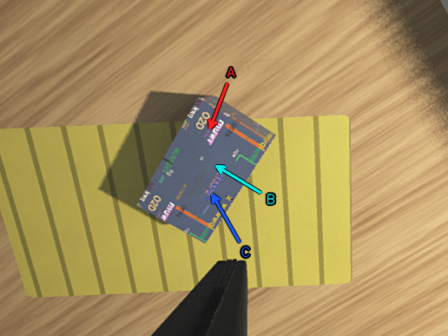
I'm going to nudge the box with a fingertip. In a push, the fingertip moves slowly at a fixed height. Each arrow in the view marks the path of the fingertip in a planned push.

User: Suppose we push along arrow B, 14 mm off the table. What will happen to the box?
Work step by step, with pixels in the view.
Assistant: The push goes from [260, 192] to [216, 166].
In the view, it goes mostly left.
The center of mass is at [210, 167].
The push's line passes through the center of mass.
Pushing left, through the center of mass, slides it with almost no turn.
Answer: It slides along with almost no turn.
